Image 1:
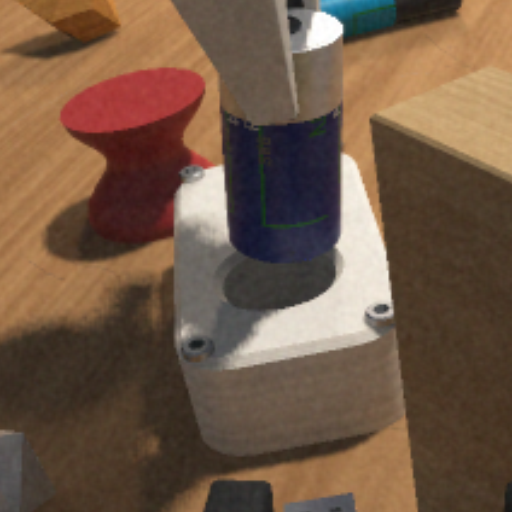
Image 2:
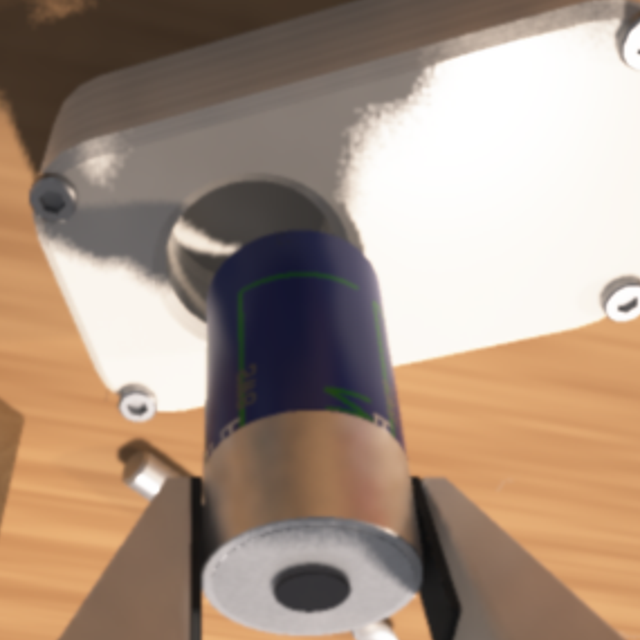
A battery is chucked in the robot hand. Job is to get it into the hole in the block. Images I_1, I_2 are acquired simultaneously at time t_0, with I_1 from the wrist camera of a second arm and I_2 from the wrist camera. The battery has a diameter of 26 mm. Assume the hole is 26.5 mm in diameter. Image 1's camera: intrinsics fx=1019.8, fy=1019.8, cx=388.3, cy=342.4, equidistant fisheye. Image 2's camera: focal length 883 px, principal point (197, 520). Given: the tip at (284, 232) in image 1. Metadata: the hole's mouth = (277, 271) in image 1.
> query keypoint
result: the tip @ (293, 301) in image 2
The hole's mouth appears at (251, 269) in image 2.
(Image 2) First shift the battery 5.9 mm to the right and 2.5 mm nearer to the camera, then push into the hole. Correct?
No. That move goes the wrong way. Swing the battery's rear end 8 degrees nearer to the camera, pivoting on its tip. Shift the battery 5.9 mm to the left and 2.5 mm nearer to the camera. Then push it straight in.
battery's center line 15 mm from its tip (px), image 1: (283, 175)
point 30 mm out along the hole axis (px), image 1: (255, 154)
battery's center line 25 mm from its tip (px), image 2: (301, 425)
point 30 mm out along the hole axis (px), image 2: (258, 389)
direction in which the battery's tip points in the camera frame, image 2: [0.02, -0.81, 0.59]
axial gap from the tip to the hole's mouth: 6.5 mm
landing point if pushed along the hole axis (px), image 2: (290, 278)
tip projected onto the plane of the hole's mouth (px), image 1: (289, 256)
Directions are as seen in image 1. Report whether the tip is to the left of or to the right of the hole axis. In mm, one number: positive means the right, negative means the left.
3.2
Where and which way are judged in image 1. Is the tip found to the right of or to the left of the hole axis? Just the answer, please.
right
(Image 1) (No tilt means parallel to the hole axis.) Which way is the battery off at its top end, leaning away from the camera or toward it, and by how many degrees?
Toward the camera, 3°
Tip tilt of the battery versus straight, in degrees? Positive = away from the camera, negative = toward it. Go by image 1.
+3°
